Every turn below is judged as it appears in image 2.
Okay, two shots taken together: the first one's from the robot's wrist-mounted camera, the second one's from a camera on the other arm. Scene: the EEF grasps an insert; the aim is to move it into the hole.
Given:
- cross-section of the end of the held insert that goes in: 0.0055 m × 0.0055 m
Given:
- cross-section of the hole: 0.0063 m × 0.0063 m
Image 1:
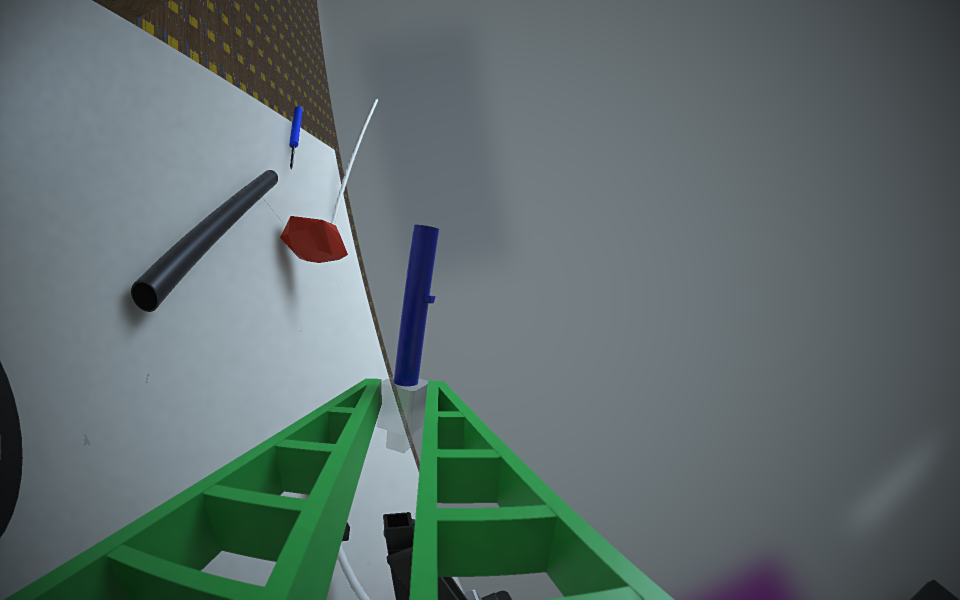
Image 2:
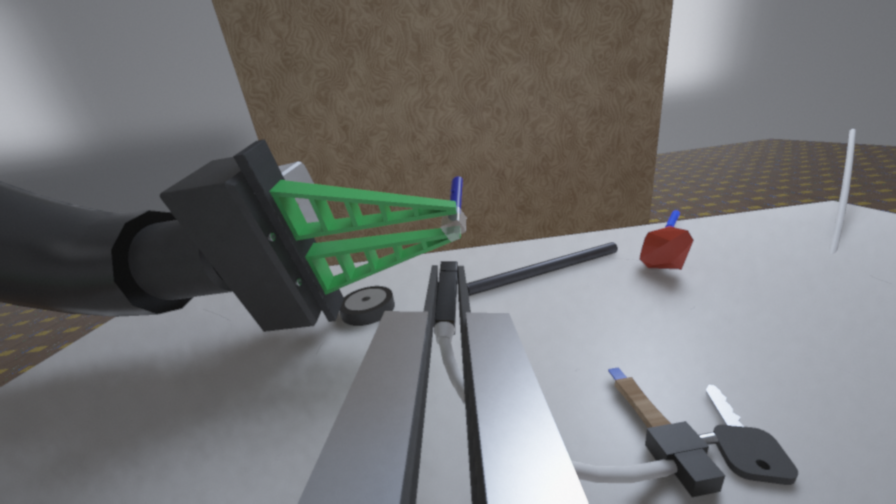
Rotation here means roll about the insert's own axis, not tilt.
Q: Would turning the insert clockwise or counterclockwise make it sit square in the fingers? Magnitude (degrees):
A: clockwise, 21°

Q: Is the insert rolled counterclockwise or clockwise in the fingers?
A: counterclockwise
